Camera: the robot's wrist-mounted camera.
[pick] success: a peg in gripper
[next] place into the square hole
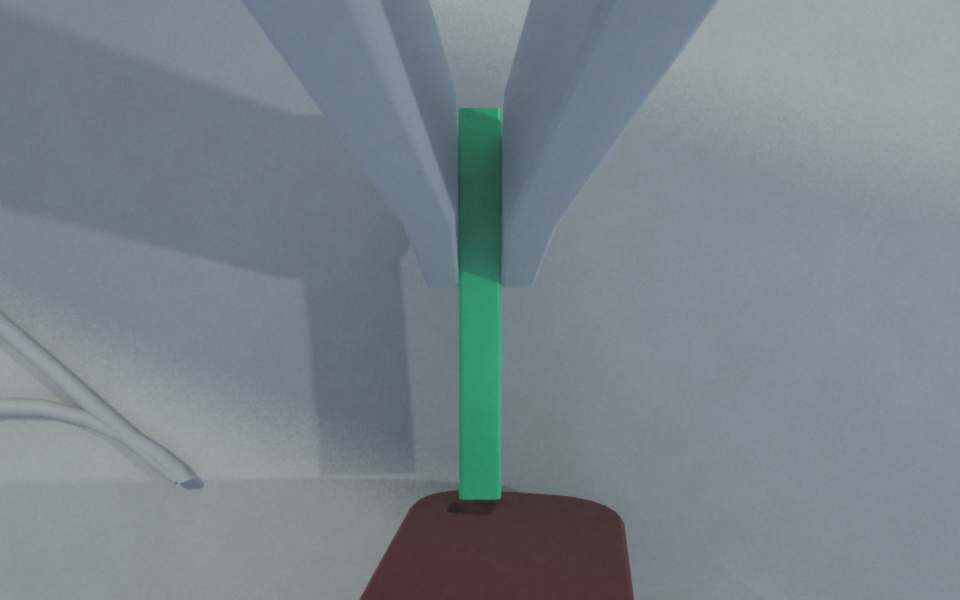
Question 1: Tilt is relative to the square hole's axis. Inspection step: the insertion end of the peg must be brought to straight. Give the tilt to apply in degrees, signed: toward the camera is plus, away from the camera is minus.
2°
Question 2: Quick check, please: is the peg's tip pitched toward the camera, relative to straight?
No
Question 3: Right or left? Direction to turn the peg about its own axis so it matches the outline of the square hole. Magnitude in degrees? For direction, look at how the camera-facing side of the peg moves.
Left, 6°
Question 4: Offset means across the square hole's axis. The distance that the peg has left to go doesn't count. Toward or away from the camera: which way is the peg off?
Away from the camera
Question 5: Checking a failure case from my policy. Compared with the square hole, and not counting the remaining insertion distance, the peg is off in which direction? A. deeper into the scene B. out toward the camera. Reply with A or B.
A
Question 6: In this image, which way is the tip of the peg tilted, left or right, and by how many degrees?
Right, 2 degrees
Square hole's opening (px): [470, 506]
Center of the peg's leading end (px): [479, 492]
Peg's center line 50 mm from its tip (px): [479, 197]
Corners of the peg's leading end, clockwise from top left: [459, 485], [500, 485], [500, 499], [459, 499]
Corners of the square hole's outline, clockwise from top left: [451, 498], [495, 501], [491, 515], [444, 512]
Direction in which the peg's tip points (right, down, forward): [0.00, 0.99, 0.15]
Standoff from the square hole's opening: 1.5 mm
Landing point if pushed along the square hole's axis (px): [479, 500]
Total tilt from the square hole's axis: 3°
